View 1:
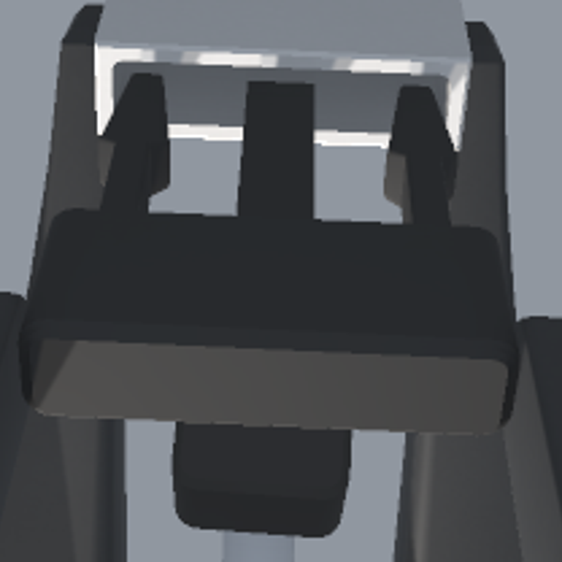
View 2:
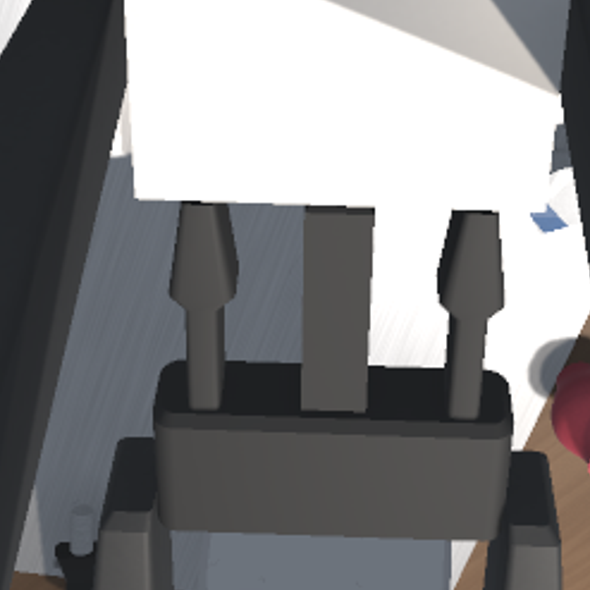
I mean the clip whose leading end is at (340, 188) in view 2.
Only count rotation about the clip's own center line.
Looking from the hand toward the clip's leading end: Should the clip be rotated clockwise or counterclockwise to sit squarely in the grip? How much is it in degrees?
0°
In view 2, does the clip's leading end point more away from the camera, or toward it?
toward
